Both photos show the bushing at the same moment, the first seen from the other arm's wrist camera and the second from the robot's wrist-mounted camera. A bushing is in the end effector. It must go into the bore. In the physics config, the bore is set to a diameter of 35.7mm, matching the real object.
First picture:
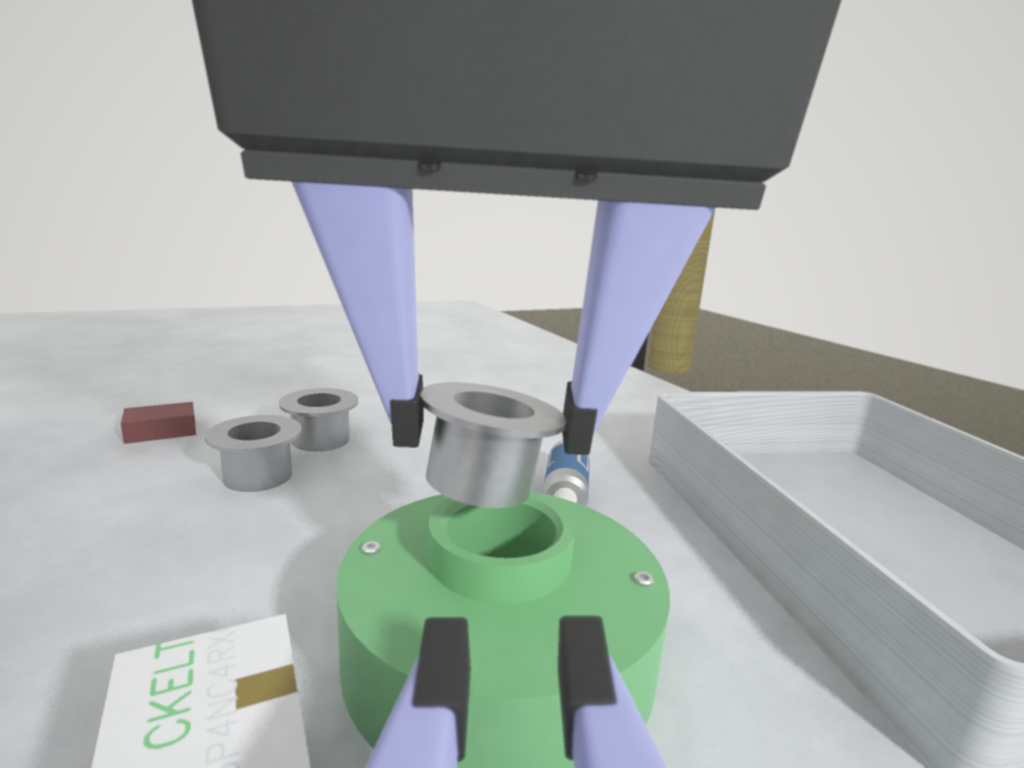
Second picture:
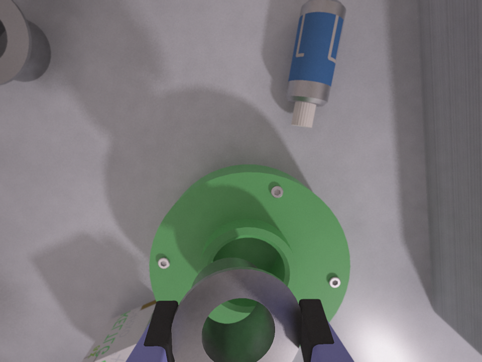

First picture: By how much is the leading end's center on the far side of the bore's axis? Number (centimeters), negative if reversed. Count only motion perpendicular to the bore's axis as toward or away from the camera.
-0.17
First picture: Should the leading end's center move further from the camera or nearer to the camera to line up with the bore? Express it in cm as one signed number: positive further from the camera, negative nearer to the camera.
0.17
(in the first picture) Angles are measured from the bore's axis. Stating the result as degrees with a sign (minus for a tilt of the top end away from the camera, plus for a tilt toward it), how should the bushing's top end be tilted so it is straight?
+4°
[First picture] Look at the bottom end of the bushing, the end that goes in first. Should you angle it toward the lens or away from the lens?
away
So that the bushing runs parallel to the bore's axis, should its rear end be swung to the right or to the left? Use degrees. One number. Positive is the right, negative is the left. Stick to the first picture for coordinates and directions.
-8
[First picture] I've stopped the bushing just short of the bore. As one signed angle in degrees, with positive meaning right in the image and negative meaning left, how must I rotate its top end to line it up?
-8°
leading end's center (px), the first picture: (478, 482)
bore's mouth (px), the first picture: (502, 522)
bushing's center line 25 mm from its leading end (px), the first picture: (493, 407)
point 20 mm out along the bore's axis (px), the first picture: (505, 466)
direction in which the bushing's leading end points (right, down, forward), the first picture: [-0.20, 0.95, 0.23]
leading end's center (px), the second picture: (229, 295)
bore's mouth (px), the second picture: (247, 274)
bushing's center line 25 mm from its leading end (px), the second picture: (238, 331)
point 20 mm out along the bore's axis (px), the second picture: (249, 299)
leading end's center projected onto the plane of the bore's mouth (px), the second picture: (230, 278)
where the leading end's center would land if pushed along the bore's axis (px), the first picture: (476, 523)
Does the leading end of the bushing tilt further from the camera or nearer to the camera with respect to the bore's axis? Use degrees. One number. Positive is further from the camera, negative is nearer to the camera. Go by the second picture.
4
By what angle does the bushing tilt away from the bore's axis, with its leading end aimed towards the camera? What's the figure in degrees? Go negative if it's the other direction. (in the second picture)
-4
